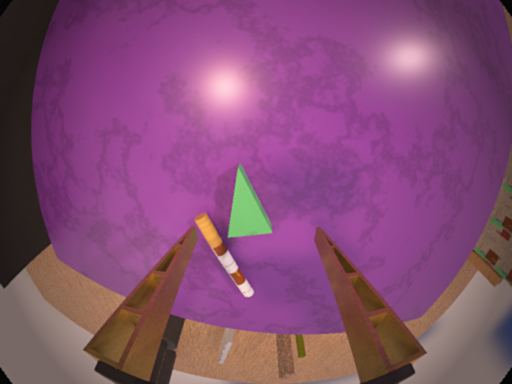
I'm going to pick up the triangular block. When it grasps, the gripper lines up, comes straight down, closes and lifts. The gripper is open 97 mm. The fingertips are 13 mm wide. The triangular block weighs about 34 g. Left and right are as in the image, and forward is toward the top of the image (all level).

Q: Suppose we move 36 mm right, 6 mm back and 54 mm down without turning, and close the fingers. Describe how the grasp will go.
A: A finger hits the triangular block on the way in.

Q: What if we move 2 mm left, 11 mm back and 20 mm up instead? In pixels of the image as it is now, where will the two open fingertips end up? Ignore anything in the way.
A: (189, 257) and (316, 259)

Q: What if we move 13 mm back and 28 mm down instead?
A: (206, 228) and (305, 228)
